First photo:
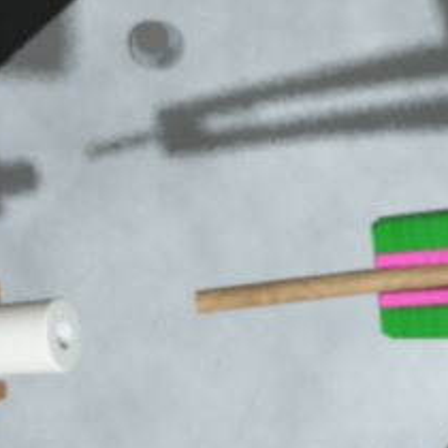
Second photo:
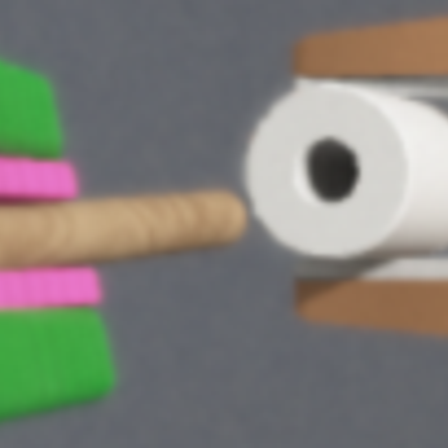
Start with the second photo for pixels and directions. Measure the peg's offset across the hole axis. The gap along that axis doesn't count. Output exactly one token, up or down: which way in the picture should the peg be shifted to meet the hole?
up
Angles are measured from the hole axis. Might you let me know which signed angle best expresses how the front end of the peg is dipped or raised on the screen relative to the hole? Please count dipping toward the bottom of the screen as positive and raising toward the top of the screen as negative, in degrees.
-2°
